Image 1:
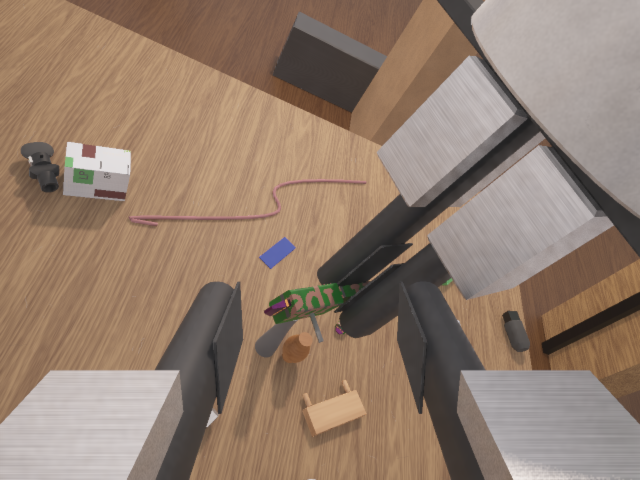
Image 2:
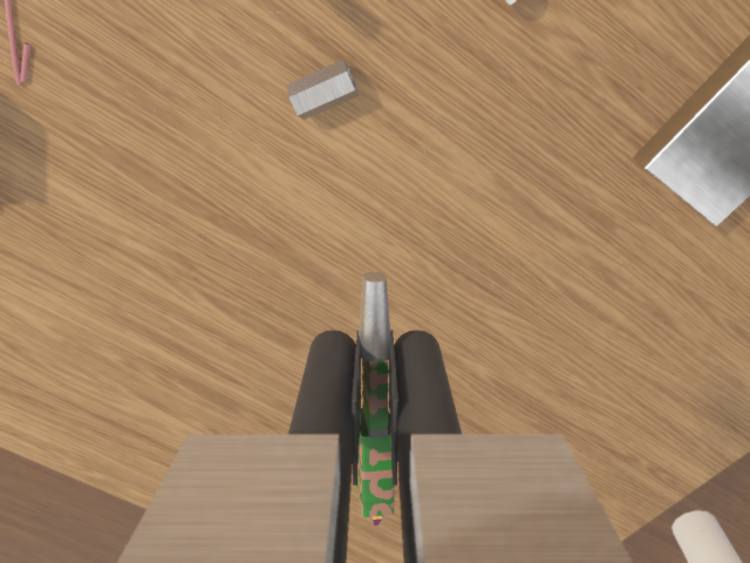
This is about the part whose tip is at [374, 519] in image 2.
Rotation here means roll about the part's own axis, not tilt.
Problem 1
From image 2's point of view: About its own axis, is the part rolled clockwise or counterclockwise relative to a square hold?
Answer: Counterclockwise

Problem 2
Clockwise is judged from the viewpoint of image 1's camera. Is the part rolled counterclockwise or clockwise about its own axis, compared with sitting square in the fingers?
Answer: Clockwise
